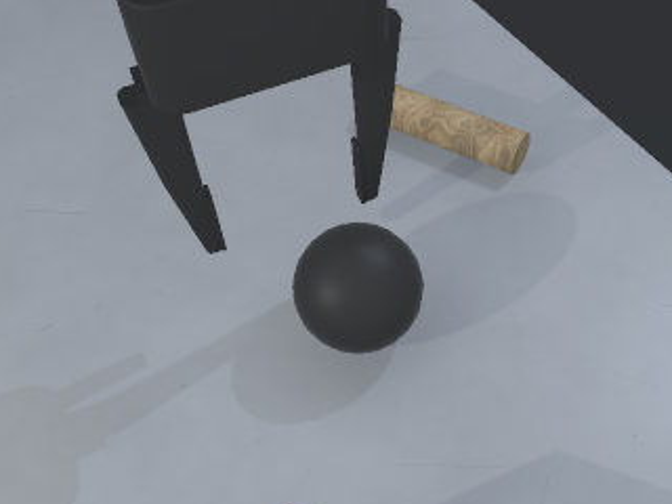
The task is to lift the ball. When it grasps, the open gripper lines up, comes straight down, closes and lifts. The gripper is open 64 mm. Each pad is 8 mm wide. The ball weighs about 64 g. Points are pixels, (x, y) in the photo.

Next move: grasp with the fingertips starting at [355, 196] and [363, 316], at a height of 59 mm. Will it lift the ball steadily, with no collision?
No
